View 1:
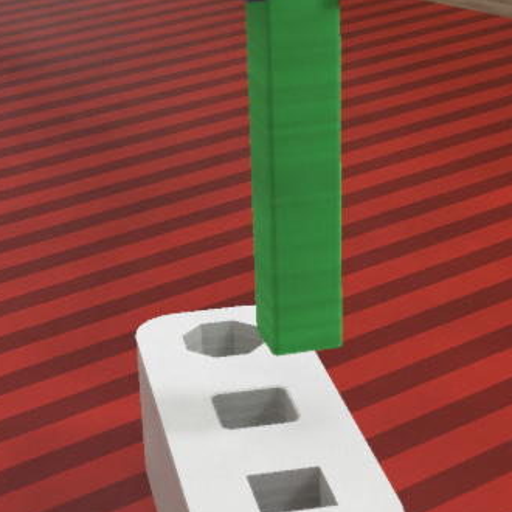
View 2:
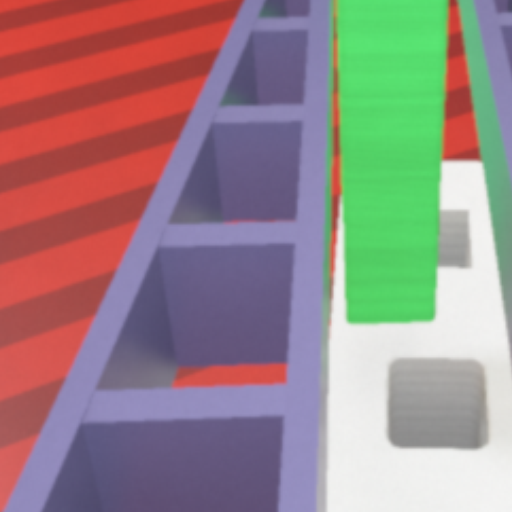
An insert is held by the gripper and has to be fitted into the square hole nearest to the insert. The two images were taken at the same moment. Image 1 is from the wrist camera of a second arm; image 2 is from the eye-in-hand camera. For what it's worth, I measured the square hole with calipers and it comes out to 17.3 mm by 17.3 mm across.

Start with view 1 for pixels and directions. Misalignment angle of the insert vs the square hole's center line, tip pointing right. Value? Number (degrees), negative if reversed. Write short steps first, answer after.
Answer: Tip at x=298, y=336
50 mm back along its center line: x=294, y=109
If it were straight, that would be at x=294, y=109
The difference has a component of 0.0 px left
At about 5.06 px/mm, that's 0.0 / 5.06 = 0.0 mm
Its top leans asin(0.0 / 50) = 0° that way
=> 0
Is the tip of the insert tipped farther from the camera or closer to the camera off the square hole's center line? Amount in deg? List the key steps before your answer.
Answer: If it were straight, the insert would be seen about 64° from end-on
It's seen about 64° from end-on
Its top leans 64 - 64 = 0°
=> 0 degrees
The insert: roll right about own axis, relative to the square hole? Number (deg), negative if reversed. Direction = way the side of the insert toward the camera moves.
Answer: 3
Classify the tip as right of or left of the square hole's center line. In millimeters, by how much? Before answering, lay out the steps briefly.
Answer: Tip at x=298, y=336, square hole at x=254, y=406
Gap along the axis ≈ 19.8 mm
Pushed straight in, it lands at x=300, y=418
Its miss has a component of 45.6 px right
Scale that way ≈ 4.53 px/mm
Offset = 45.6 / 4.53 = 10.1 mm
=> 10.1 mm right
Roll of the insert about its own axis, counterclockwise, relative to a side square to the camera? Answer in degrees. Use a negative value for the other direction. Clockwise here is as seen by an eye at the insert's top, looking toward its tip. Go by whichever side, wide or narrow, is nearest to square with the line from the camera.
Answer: 16
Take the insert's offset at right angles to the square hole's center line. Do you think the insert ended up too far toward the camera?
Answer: Yes
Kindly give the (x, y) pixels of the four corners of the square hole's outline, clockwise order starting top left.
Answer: x=209, y=393, x=283, y=384, x=301, y=419, x=223, y=429
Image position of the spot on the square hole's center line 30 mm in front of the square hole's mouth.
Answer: x=249, y=283
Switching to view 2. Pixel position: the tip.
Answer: x=389, y=286
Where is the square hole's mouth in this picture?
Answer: x=437, y=399
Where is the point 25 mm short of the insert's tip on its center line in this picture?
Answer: x=389, y=180
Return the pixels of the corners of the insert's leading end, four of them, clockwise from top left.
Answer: x=345, y=252, x=430, y=250, x=436, y=322, x=345, y=325
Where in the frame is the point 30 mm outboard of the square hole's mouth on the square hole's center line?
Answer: x=442, y=284
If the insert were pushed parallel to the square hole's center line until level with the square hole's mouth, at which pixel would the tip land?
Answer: x=389, y=359
